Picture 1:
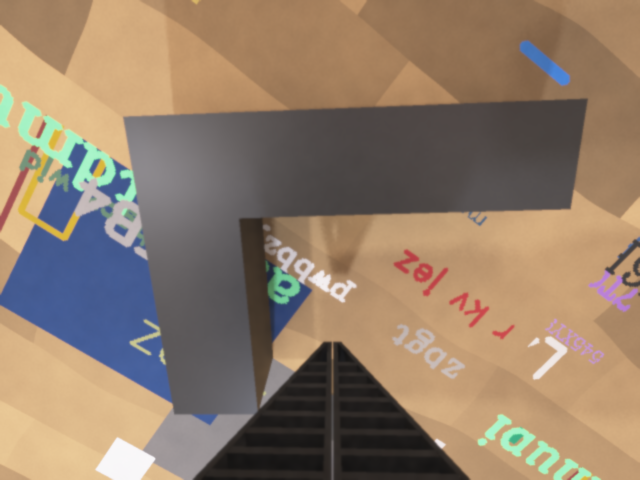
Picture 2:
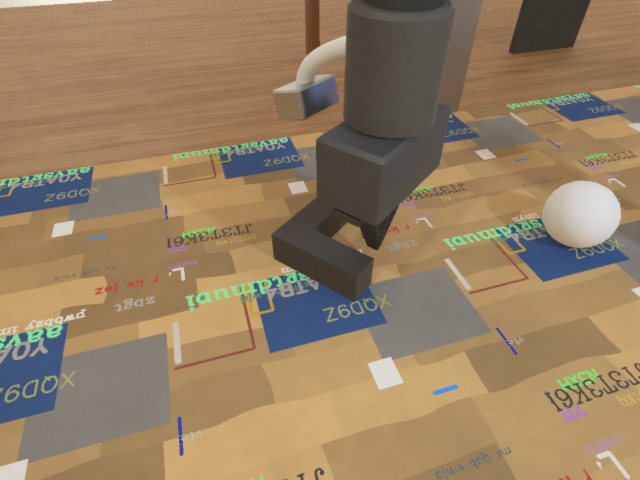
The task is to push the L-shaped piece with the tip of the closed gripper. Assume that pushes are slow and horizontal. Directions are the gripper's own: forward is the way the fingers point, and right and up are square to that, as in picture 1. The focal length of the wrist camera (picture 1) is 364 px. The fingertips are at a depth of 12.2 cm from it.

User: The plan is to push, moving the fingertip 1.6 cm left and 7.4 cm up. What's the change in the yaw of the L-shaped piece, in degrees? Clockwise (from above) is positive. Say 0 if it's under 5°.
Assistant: 0

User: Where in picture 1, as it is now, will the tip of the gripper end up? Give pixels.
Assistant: [273, 124]

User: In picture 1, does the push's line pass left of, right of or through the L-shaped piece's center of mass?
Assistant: Through it
